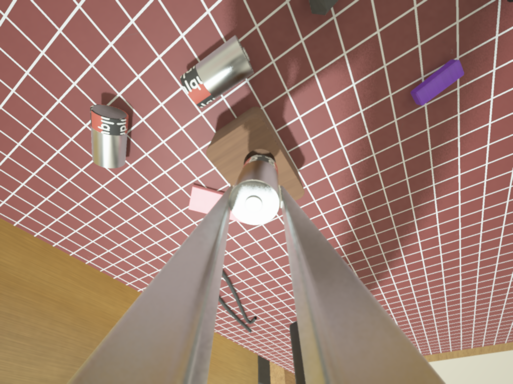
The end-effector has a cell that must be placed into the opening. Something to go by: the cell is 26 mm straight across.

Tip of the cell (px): [260, 172]
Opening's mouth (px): [259, 164]
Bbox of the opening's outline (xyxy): [243, 149, 275, 178]
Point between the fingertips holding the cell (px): [256, 188]
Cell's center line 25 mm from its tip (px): [257, 185]
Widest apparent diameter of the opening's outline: 32 px
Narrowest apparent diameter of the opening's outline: 29 px
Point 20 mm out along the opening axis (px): [260, 176]
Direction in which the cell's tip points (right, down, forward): [0.09, -0.43, 0.90]
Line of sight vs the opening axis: 27°
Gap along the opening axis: 24 mm
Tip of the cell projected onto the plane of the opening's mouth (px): [259, 158]
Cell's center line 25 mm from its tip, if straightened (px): [261, 191]

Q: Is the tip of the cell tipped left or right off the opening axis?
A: Right

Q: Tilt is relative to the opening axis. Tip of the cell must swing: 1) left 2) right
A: 1

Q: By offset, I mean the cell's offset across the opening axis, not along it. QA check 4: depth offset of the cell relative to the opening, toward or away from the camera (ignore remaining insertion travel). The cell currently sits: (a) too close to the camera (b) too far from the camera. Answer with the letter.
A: a

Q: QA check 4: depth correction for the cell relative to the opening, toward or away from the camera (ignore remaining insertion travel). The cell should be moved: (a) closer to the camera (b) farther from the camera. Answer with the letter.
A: b

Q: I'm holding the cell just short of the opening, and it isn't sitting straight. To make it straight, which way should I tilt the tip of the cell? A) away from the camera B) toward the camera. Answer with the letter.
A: B

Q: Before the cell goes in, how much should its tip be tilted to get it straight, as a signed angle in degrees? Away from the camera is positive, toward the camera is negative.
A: -10°
